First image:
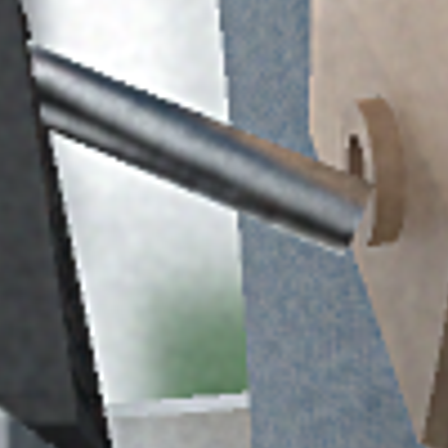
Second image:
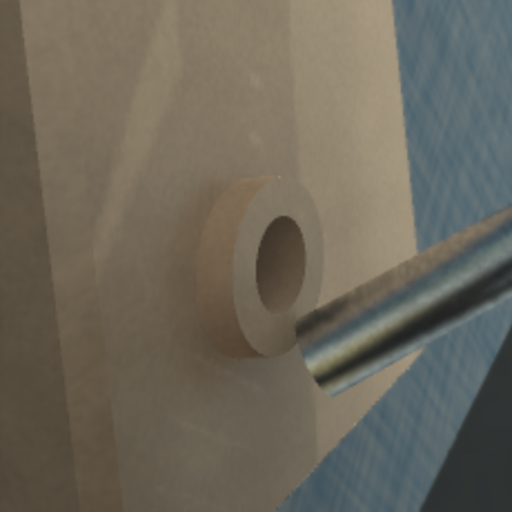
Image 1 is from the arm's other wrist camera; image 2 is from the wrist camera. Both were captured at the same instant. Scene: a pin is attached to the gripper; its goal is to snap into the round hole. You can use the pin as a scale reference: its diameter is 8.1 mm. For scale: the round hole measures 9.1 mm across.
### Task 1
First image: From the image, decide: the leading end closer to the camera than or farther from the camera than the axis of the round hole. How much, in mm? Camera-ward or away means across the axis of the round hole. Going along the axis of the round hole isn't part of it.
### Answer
8 mm closer
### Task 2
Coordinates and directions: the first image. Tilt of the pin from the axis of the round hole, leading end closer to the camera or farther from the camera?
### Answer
closer
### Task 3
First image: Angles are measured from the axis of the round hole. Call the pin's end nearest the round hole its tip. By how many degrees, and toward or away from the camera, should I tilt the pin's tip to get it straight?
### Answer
7 degrees, away from the camera.
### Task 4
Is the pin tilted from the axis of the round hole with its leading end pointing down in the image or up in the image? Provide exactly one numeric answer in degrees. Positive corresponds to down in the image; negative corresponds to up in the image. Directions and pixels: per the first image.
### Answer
28
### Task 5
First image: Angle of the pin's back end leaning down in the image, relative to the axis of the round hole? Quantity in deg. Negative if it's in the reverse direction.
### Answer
-28
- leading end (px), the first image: (357, 219)
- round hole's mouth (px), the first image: (356, 174)
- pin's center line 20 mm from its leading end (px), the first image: (182, 147)
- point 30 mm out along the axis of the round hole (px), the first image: (89, 198)
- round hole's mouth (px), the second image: (281, 264)
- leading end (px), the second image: (316, 357)
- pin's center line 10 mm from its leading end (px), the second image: (413, 303)
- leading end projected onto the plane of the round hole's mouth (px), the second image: (295, 357)
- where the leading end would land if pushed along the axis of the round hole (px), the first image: (377, 216)
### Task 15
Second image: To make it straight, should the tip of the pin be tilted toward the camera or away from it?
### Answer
The tip should be tilted 11° away from the camera.
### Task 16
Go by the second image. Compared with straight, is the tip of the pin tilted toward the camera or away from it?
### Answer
The tip is tilted 11° toward the camera.
